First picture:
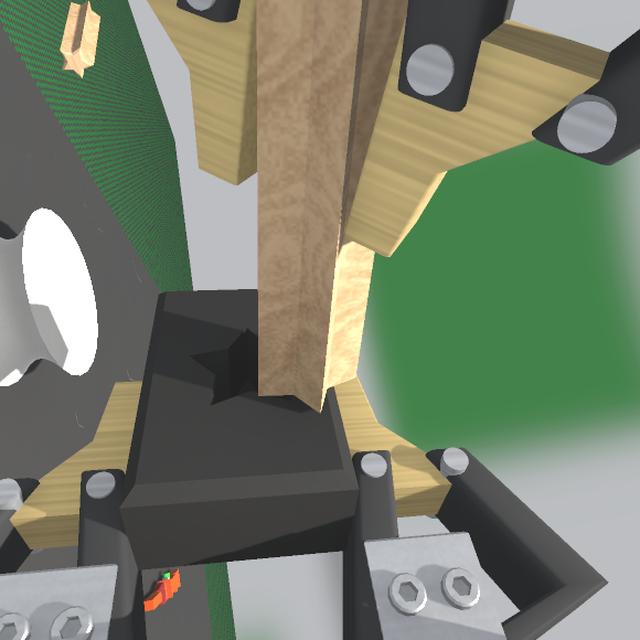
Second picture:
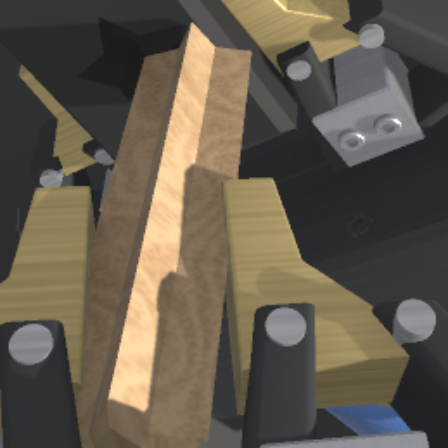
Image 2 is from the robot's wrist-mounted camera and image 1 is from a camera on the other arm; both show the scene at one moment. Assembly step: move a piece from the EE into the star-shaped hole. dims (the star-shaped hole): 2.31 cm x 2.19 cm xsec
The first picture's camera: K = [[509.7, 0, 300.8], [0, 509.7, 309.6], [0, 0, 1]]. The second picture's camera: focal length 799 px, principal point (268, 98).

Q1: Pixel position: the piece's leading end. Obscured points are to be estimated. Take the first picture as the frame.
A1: (303, 379)
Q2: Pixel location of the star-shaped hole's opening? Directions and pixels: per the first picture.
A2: (249, 365)
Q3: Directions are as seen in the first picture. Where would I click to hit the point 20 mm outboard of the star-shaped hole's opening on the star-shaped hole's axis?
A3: (247, 276)
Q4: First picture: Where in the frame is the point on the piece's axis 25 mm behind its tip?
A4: (310, 263)
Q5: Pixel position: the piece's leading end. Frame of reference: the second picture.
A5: (201, 64)
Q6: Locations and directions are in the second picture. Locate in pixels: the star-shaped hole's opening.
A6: (140, 66)
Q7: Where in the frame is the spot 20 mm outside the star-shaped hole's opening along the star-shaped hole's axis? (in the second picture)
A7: (117, 142)
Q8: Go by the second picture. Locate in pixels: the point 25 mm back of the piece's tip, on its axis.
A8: (182, 164)
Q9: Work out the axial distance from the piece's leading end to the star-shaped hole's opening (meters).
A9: 0.000
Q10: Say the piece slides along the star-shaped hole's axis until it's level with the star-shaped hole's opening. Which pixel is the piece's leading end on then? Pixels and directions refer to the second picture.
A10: (201, 63)
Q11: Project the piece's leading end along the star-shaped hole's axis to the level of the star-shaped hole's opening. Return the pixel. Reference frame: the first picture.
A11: (303, 380)
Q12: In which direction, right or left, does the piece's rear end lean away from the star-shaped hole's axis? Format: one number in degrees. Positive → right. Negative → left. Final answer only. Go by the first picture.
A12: 0
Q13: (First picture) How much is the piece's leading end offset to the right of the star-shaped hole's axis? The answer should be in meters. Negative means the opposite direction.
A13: 0.010
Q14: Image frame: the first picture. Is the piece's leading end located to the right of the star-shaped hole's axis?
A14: Yes
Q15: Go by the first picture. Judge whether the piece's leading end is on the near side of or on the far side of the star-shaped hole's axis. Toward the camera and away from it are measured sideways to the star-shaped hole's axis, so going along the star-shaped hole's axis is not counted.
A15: Near side
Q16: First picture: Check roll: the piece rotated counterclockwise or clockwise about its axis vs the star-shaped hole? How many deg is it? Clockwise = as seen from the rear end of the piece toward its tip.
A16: 26 degrees clockwise
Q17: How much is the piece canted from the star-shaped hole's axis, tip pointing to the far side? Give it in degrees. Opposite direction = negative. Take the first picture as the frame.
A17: 1
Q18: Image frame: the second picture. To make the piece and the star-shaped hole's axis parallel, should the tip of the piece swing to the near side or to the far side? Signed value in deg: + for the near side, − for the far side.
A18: -1
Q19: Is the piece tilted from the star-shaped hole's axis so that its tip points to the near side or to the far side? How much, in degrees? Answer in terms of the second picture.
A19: 1 degree to the near side
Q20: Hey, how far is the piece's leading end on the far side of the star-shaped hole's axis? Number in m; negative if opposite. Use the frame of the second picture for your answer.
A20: -0.004
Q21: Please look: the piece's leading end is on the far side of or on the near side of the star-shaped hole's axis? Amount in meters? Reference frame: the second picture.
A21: 0.004 m to the near side
